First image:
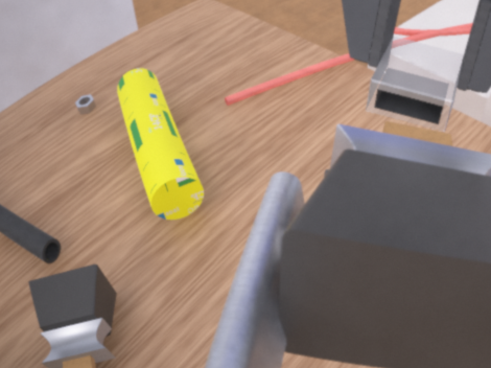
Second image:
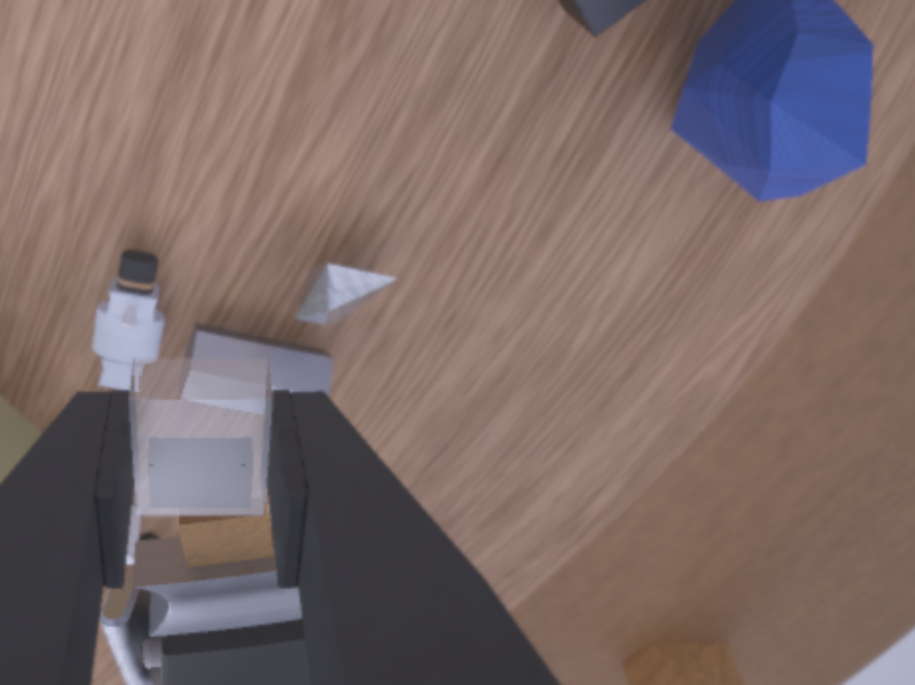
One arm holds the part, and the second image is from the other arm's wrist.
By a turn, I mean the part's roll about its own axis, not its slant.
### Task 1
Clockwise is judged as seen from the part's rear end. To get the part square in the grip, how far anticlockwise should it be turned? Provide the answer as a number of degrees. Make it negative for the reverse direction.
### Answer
13
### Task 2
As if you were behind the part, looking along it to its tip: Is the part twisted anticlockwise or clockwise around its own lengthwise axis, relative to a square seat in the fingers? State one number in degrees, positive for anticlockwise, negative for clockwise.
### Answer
-13
